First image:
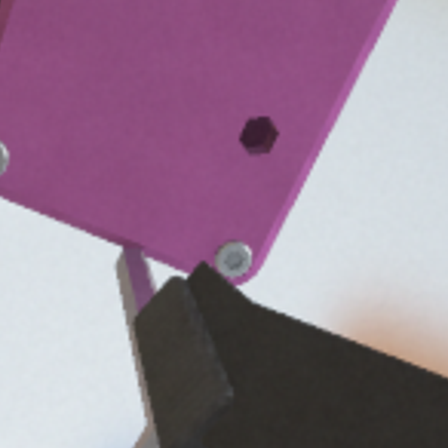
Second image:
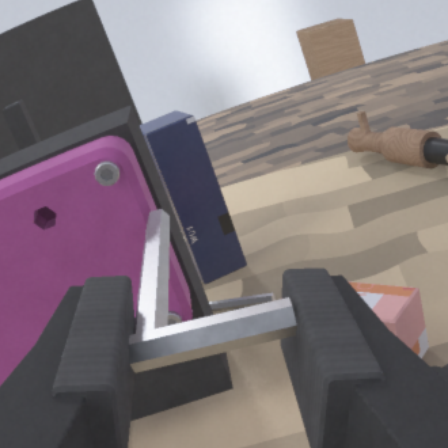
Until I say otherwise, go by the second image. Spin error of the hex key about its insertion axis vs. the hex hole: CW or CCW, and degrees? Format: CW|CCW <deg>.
CW 5
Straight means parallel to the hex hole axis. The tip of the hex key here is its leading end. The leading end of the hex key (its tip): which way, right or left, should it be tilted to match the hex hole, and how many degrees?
Left, 2°
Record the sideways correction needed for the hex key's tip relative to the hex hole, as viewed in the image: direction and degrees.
Left, 2°
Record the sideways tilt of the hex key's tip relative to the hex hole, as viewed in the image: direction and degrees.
Right, 2°
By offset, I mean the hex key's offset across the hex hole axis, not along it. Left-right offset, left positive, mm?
-25.3 mm
